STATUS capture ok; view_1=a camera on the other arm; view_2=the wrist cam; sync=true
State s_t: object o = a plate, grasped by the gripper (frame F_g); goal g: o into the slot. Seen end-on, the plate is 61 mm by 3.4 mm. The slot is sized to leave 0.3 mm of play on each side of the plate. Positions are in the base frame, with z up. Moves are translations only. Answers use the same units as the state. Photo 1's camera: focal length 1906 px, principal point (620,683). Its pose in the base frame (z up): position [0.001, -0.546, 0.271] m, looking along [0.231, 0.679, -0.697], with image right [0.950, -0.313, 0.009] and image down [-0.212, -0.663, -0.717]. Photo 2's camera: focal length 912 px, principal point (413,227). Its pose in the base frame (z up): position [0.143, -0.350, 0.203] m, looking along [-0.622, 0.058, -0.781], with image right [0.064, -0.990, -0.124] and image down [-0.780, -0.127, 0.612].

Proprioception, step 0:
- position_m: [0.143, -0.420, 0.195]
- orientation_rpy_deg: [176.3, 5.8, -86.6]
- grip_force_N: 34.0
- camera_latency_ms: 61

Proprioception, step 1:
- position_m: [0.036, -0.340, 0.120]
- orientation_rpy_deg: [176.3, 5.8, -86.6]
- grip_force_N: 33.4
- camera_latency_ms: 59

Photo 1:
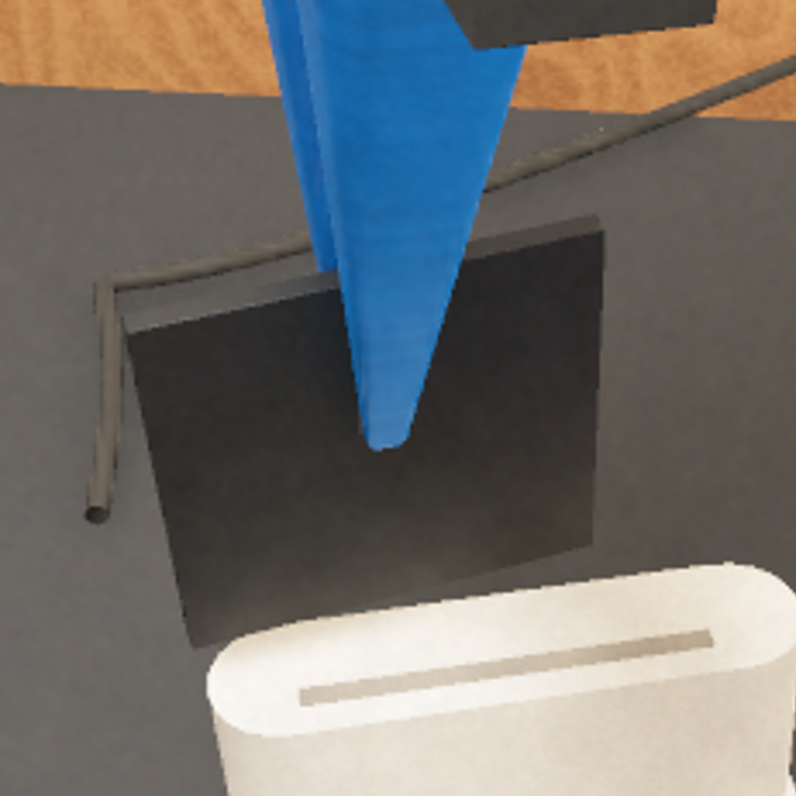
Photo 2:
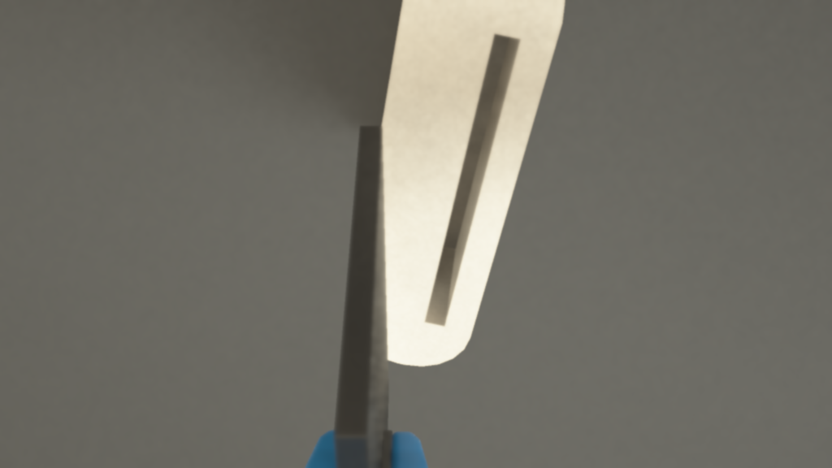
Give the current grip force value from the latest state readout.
33.4 N
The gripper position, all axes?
[0.036, -0.340, 0.120]
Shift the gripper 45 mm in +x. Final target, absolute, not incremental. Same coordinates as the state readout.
[0.081, -0.340, 0.120]
